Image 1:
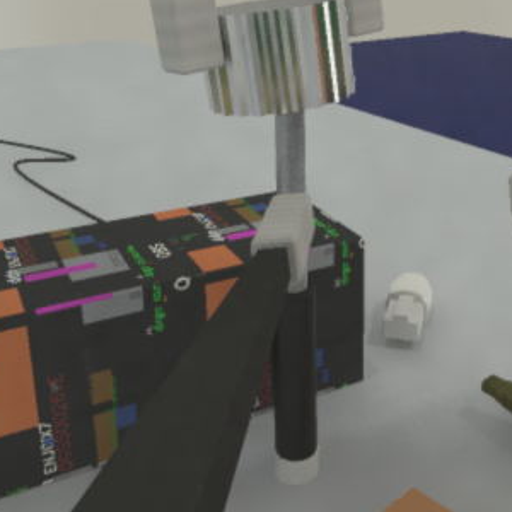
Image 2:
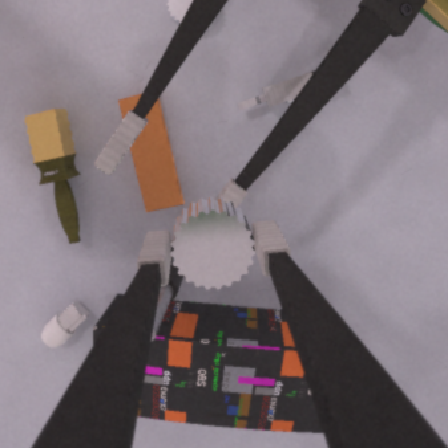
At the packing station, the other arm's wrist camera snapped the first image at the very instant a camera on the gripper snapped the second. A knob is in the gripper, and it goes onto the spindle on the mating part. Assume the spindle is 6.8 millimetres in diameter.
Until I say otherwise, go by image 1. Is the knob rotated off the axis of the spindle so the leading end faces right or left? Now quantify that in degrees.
7° right
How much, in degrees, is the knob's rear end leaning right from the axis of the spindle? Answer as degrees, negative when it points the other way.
-7
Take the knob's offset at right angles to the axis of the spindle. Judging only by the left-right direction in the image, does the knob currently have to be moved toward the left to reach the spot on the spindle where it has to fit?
No
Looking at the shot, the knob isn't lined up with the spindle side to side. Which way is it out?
Left
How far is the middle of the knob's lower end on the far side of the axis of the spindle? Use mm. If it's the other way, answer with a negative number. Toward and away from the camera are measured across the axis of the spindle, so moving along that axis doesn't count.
-48
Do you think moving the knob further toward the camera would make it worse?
Yes
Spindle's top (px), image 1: (289, 111)
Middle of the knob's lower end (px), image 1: (282, 97)
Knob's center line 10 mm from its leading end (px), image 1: (273, 34)
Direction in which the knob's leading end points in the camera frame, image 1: [0.11, 0.96, 0.27]
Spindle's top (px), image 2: (146, 334)
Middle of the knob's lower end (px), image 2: (211, 234)
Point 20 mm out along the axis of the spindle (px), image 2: (133, 361)
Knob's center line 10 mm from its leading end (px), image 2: (212, 245)
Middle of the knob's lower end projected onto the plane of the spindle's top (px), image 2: (214, 223)
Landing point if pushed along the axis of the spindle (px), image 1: (284, 180)
